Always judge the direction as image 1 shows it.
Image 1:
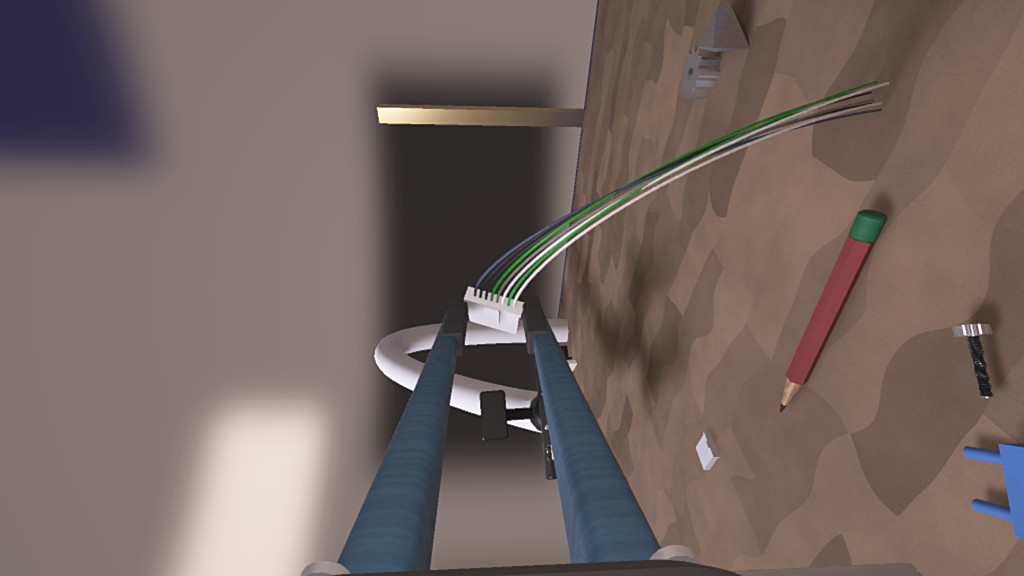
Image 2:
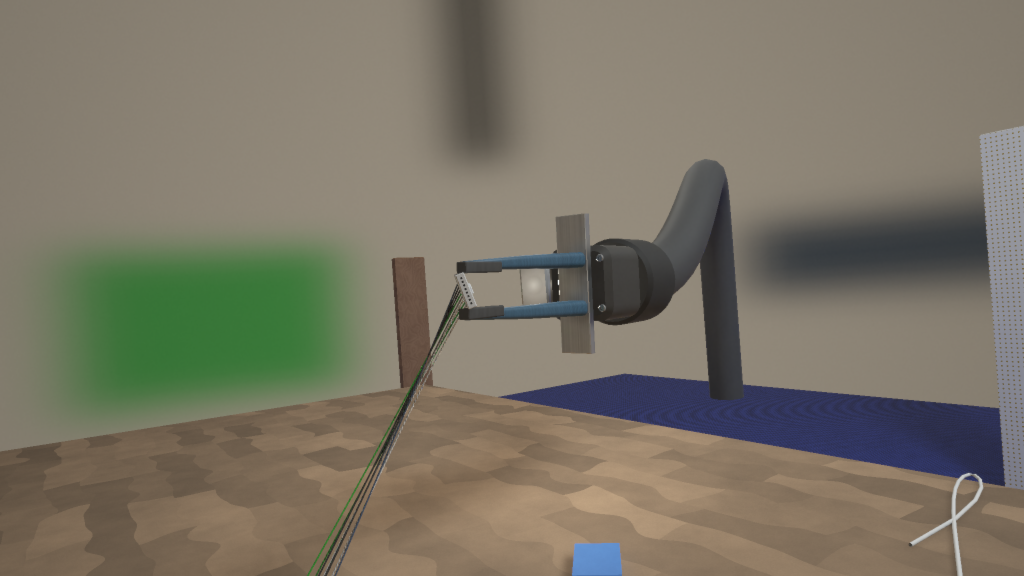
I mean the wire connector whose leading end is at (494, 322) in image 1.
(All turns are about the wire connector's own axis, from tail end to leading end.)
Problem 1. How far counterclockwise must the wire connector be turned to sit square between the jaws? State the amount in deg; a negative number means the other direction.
19
